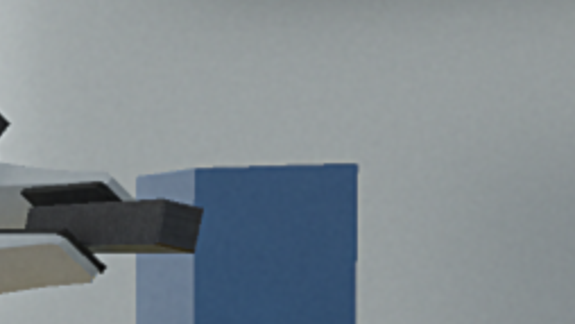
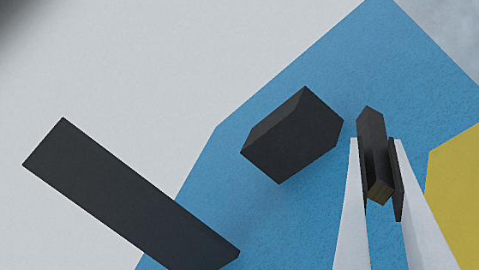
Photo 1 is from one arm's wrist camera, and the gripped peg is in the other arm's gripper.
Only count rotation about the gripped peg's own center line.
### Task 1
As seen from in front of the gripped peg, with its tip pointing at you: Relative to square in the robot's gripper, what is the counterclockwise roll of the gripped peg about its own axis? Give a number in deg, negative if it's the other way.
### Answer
29
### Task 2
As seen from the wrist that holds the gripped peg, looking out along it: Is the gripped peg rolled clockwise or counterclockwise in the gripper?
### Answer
clockwise
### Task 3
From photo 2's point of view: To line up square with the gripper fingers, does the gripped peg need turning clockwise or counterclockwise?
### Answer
counterclockwise
